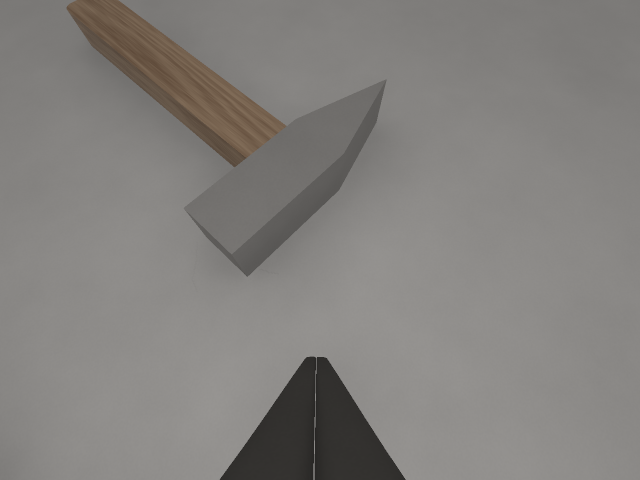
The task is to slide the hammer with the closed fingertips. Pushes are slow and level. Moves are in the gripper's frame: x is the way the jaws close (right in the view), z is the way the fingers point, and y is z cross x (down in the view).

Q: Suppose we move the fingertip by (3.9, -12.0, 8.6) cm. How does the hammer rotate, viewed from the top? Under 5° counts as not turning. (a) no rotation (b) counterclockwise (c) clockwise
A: a

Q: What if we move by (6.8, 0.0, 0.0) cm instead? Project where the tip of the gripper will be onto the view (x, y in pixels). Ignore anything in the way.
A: (506, 365)

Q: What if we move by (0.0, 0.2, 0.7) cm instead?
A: (316, 354)
